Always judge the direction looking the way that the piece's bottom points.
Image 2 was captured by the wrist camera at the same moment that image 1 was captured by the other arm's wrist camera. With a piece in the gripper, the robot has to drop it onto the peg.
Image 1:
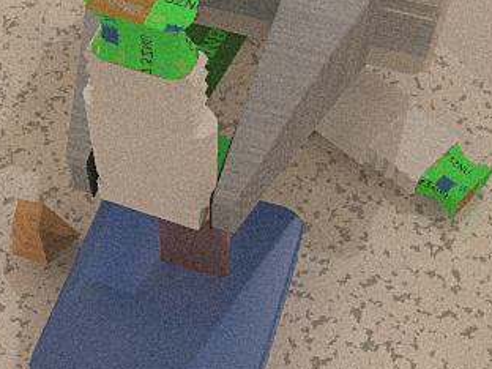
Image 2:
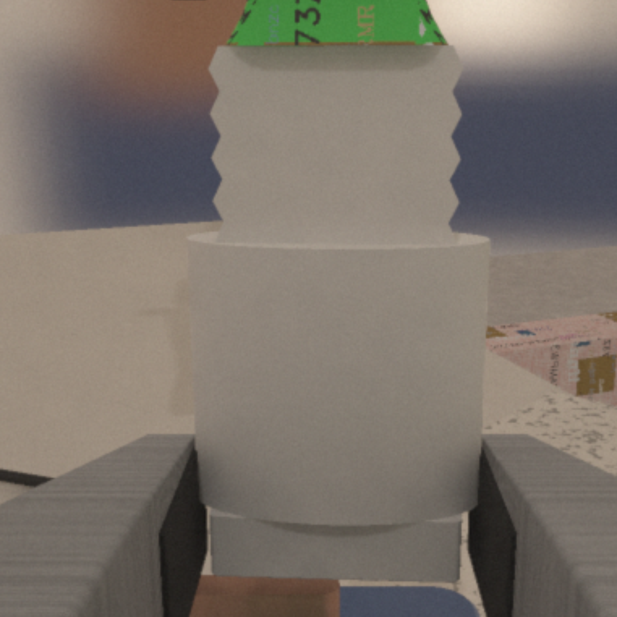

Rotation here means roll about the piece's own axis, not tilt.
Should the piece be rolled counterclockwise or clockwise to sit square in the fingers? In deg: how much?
3° counterclockwise
